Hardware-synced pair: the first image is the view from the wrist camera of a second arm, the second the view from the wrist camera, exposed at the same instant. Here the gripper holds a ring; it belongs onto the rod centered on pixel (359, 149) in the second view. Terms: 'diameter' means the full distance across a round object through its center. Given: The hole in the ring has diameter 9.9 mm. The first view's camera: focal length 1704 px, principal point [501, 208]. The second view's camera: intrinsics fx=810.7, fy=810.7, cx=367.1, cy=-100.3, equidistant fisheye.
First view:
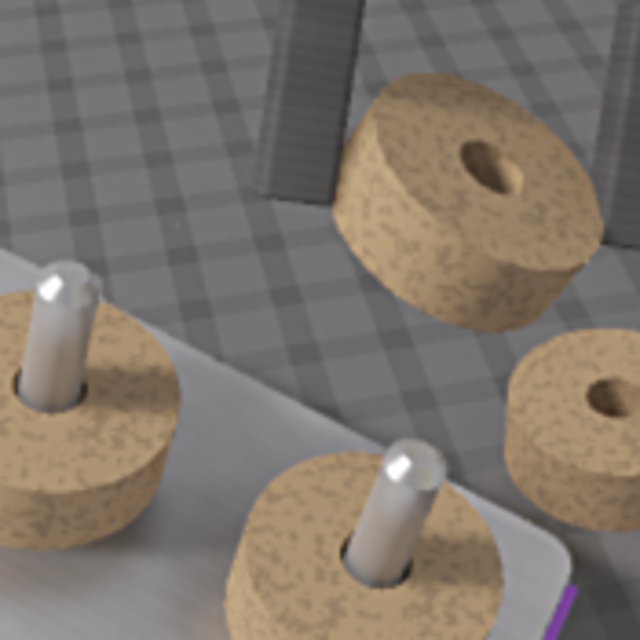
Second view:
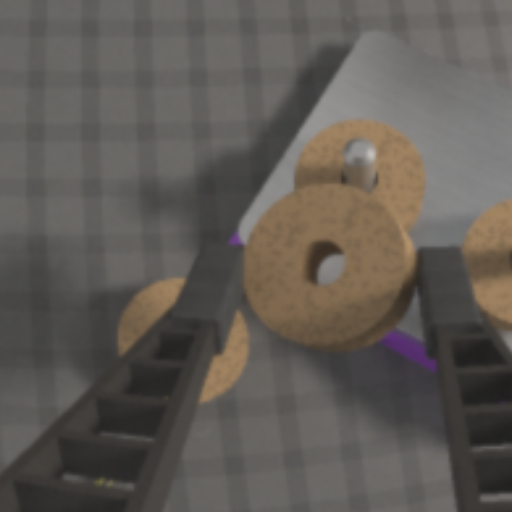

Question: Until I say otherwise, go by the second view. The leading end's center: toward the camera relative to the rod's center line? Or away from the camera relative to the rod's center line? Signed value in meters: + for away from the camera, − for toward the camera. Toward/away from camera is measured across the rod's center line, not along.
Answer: -0.0328
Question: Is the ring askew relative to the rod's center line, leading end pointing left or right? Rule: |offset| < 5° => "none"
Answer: right
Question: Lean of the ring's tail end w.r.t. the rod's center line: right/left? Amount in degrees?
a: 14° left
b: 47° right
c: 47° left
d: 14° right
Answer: a
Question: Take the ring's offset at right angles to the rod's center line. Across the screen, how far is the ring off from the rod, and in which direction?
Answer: 6.5 mm to the left
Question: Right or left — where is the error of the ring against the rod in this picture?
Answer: Left
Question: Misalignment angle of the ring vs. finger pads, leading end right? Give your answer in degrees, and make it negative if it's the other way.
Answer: 14
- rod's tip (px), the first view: [420, 455]
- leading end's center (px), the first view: [442, 231]
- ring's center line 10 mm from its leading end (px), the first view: [479, 182]
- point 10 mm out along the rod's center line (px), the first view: [442, 403]
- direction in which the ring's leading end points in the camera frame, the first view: [-0.52, 0.66, 0.55]
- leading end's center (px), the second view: [339, 275]
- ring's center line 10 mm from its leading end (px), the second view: [326, 265]
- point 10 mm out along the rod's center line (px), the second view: [358, 134]
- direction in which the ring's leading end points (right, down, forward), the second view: [0.24, 0.61, 0.75]
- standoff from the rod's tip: 0.0072 m
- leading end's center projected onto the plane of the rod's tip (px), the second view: [340, 281]
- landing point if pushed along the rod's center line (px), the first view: [428, 268]
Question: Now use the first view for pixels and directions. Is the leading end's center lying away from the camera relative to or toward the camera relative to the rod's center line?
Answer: away
